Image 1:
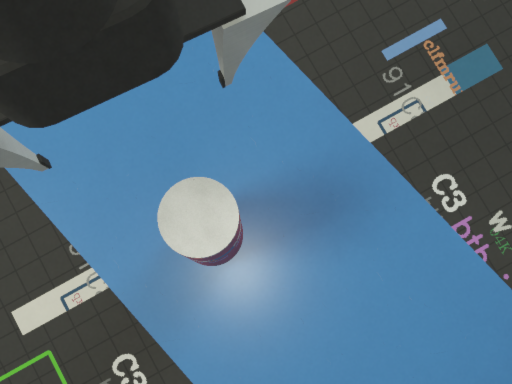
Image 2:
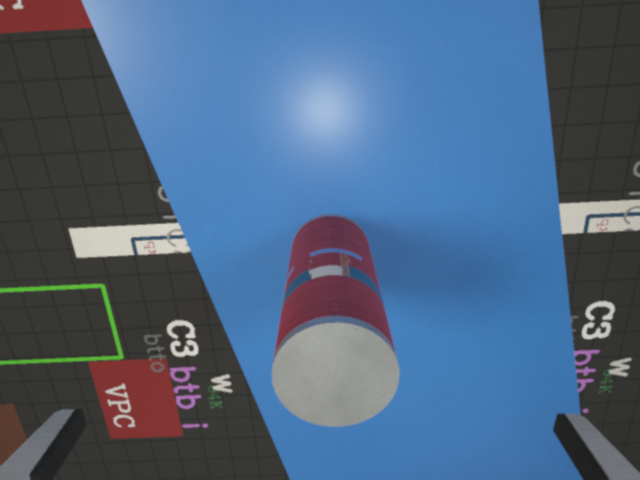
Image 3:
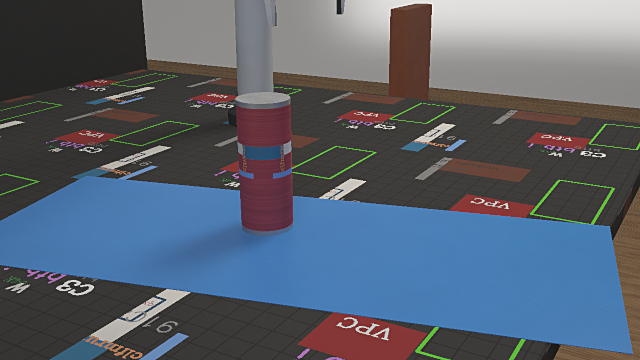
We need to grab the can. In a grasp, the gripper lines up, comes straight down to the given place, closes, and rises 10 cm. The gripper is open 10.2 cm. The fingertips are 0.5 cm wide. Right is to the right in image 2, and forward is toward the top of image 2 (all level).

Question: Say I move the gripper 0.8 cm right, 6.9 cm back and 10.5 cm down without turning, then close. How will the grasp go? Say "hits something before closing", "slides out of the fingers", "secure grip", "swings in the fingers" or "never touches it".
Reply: slides out of the fingers

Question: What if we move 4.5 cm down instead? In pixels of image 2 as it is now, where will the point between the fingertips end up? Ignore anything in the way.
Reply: (320, 312)

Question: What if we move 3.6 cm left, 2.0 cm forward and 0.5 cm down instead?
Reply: (151, 325)

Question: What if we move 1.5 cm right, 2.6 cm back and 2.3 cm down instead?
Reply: (373, 429)
